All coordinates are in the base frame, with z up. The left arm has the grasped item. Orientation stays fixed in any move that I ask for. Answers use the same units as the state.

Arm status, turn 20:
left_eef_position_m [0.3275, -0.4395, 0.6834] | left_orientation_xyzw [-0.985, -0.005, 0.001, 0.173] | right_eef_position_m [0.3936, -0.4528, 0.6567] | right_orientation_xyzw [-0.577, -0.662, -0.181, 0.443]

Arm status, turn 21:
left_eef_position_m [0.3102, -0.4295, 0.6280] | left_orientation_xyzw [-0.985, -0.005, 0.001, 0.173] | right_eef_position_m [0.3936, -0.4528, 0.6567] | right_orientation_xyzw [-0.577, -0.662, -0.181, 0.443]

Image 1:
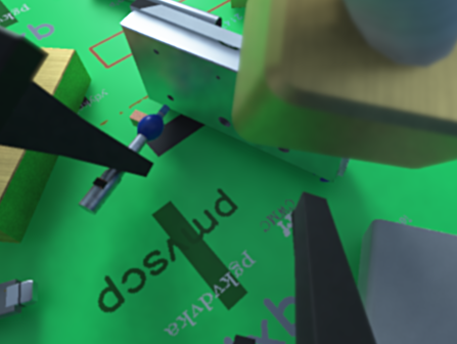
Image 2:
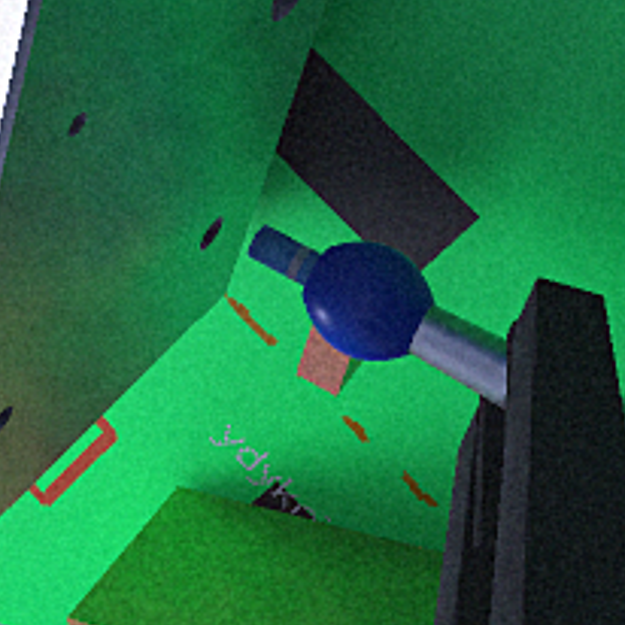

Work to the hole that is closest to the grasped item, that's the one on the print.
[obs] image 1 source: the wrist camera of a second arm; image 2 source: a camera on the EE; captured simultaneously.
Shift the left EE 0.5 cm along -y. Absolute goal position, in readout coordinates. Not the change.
[0.3102, -0.4345, 0.6280]
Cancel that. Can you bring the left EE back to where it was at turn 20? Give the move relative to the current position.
[0.0173, -0.0100, 0.0554]
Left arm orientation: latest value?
[-0.985, -0.005, 0.001, 0.173]
